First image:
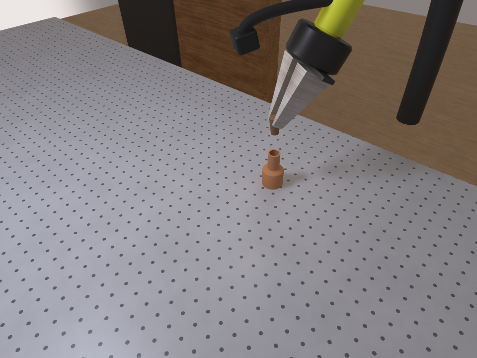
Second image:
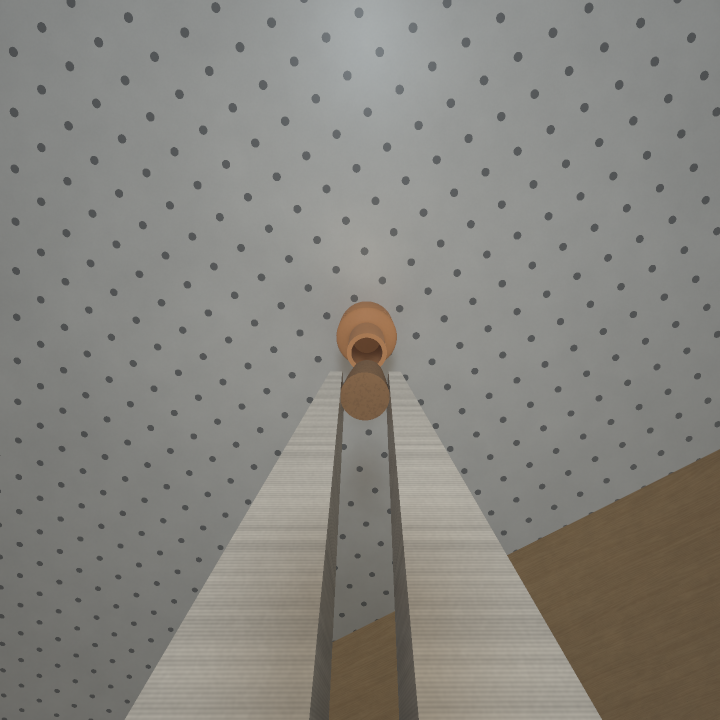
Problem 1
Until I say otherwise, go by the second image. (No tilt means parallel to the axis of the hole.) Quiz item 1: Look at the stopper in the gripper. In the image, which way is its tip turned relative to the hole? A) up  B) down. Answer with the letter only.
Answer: B
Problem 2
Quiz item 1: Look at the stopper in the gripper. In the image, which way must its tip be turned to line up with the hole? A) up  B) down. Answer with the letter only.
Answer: A
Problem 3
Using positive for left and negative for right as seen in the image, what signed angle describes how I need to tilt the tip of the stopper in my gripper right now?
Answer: 2°
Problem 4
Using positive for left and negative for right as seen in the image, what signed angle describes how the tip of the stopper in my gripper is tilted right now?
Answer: -2°
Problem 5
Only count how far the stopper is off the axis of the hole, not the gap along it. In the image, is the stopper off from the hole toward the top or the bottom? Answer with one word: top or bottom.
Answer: top
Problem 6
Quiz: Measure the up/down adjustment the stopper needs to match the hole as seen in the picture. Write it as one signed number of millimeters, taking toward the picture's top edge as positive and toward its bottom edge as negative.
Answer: -1.0 mm
